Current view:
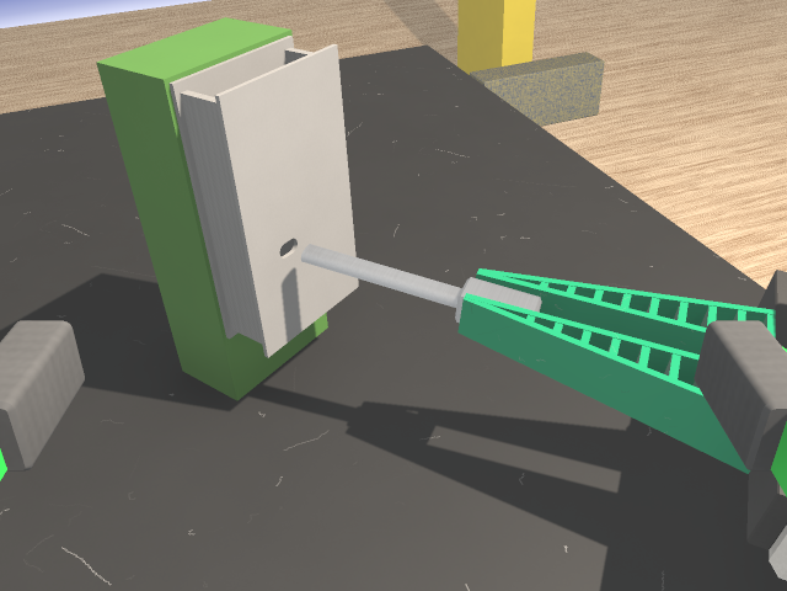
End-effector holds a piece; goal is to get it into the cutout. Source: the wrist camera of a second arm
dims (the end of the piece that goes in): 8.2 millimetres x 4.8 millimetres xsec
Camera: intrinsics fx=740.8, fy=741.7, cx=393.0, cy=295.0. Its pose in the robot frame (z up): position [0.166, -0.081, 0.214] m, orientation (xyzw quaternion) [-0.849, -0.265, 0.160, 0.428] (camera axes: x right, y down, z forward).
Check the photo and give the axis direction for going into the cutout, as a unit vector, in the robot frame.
[-1.00, 0.00, 0.00]
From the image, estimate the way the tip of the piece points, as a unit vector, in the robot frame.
[-0.96, -0.24, 0.12]
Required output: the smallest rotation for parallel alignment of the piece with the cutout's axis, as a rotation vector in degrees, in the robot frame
[0, -7, -14]
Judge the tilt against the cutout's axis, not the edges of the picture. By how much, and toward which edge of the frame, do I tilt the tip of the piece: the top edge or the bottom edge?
4° toward the top edge
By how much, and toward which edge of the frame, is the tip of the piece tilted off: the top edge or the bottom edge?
4° toward the bottom edge
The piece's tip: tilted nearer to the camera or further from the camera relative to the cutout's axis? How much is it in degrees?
nearer, 15°
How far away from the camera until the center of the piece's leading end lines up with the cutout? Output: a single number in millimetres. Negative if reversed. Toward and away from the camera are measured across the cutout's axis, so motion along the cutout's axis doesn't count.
0
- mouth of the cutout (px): (288, 248)
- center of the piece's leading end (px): (306, 252)
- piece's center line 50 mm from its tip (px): (436, 291)
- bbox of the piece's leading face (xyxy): [300, 243, 311, 261]
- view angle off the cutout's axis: 51°
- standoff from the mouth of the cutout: 8 mm
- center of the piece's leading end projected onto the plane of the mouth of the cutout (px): (289, 246)
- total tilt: 16°
